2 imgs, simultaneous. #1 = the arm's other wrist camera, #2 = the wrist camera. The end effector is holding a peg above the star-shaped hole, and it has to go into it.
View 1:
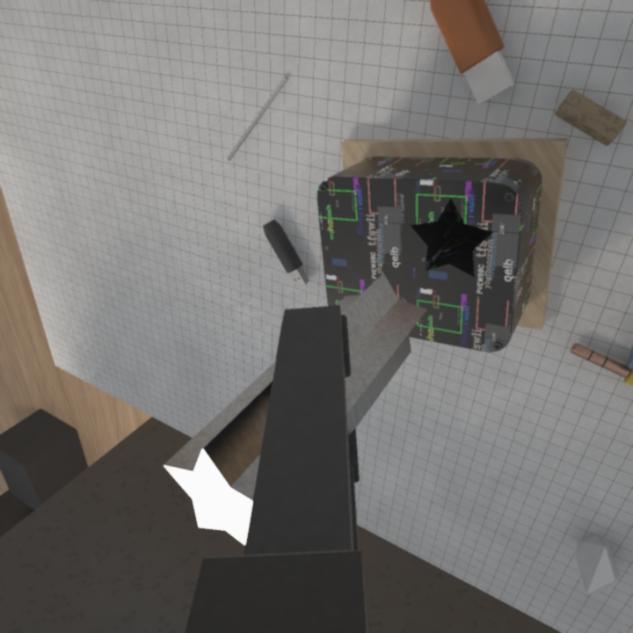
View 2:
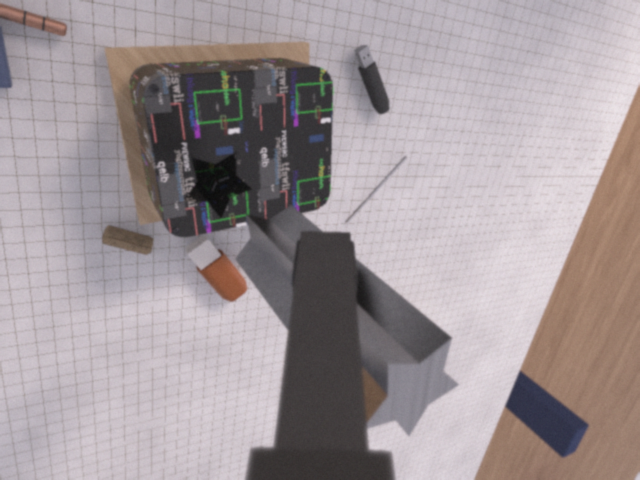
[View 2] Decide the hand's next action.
It's lined up and straight, so push it straight in.

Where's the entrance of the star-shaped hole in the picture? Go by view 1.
[449, 241]

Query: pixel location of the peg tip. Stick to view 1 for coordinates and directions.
[385, 315]

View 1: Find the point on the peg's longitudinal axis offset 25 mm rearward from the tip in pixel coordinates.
[353, 351]

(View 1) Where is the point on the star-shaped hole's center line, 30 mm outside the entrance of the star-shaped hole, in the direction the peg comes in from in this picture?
[427, 266]

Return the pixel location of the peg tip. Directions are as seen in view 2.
[270, 239]

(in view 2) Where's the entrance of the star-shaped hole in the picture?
[217, 184]

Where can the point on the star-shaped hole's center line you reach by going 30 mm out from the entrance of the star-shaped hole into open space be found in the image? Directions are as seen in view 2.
[236, 204]

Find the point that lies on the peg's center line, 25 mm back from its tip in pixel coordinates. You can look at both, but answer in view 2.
[297, 267]

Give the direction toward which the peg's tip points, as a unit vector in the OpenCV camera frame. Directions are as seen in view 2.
[-0.47, -0.41, 0.78]

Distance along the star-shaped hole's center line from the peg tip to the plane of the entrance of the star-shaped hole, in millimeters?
72.4 mm

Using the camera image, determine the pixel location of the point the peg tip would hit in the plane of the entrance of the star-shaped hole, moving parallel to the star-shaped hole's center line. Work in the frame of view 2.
[217, 182]

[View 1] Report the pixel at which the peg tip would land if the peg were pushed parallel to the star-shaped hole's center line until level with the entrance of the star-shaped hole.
[449, 244]

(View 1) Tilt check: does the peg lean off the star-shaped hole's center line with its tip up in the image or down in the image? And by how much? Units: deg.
1° up

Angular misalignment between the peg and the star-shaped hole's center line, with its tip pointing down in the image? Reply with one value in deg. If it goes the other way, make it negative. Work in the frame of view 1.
-1
